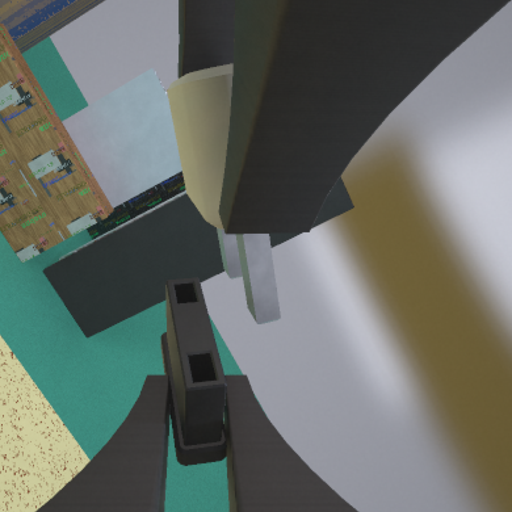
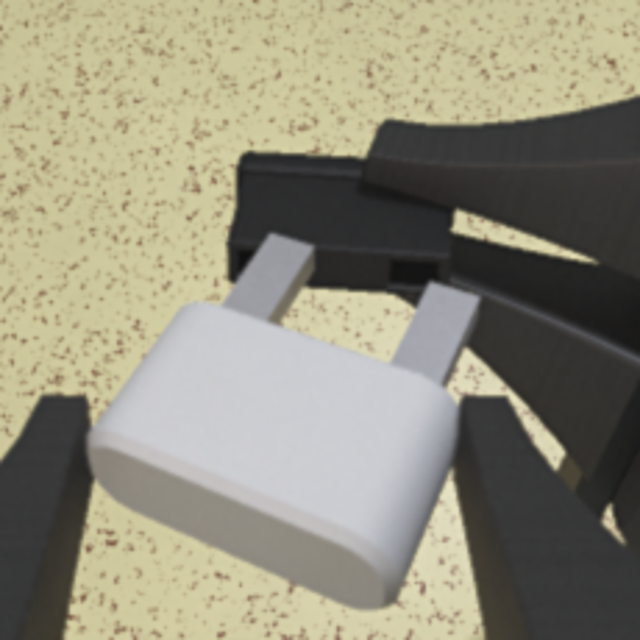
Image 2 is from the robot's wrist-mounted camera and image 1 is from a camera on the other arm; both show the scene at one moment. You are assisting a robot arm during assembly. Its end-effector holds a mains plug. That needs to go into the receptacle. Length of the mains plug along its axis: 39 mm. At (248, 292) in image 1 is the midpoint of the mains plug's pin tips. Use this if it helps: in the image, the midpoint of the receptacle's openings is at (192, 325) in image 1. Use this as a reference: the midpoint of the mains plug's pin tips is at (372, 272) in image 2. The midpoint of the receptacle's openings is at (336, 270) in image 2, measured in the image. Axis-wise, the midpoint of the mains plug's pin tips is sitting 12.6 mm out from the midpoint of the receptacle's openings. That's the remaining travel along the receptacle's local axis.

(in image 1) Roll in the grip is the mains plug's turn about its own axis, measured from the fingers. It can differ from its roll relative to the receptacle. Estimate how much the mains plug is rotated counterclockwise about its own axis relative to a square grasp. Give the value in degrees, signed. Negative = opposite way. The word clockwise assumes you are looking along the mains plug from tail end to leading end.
+3
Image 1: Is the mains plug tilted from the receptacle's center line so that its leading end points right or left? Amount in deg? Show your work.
Leading end at (248, 292)
30 mm back along its center line: (222, 130)
If it were straight, that would be at (267, 141)
The difference has a component of 44.1 px left
At about 6.26 px/mm, that's 44.1 / 6.26 = 7.0 mm
Its tail end leans asin(7.0 / 30) = 13° that way, so its leading end points right
So: right, 13 degrees
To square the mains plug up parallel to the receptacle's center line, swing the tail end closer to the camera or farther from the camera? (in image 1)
closer
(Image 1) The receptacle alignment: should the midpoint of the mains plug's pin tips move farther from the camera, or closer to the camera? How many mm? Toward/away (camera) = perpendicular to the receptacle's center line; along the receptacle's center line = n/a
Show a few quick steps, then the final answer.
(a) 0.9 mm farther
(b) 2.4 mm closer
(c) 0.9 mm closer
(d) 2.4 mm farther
Image 1: leading end at (248, 292), receptacle at (192, 325)
Image 2: leading end at (372, 272), receptacle at (336, 270)
Let g be the gap along the axis, d the offset away from image 1's camera, and s the offset to the right in image 1
s ≈ 10.5 mm
In image 1 it looks 6.6 mm out along the axis: 0.71 g + 0.7 d - 0.05 s = 6.6
In image 2 it looks 4.5 mm across the axis (right is positive): -0.98 d + 0.2 s = 4.5
Solving: g = 12.4 mm, d = -2.4 mm
So: d
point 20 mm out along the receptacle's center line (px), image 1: (195, 248)
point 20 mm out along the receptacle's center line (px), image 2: (326, 364)
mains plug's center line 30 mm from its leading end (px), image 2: (268, 455)
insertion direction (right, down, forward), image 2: [0.13, -0.51, 0.85]
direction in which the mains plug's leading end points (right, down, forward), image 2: [0.45, -0.59, 0.66]
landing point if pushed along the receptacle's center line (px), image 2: (375, 217)
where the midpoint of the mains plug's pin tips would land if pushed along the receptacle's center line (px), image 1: (242, 338)
